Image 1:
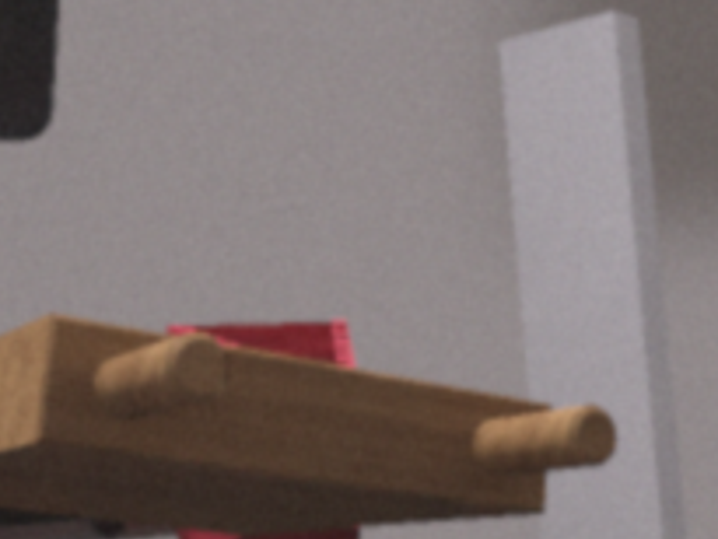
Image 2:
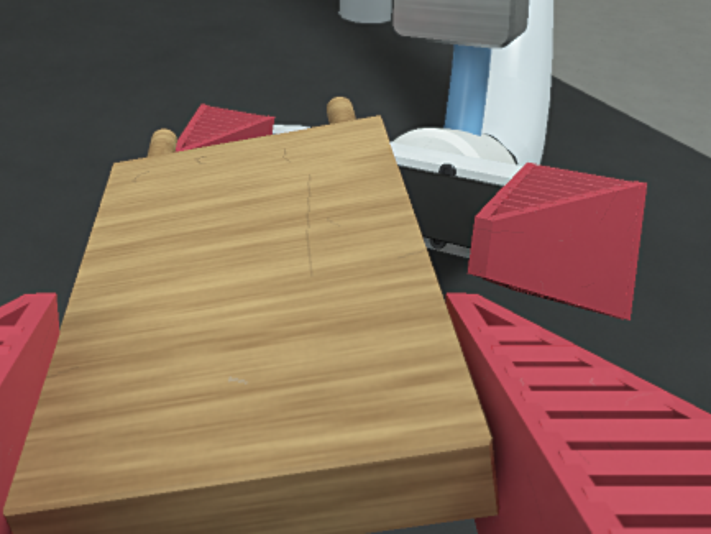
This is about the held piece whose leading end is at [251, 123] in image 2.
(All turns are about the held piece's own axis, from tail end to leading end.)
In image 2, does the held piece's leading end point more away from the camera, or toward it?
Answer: away
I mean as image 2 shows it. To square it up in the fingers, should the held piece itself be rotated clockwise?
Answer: yes
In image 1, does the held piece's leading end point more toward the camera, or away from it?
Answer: toward
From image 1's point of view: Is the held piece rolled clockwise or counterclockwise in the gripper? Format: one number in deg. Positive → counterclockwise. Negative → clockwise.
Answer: -11
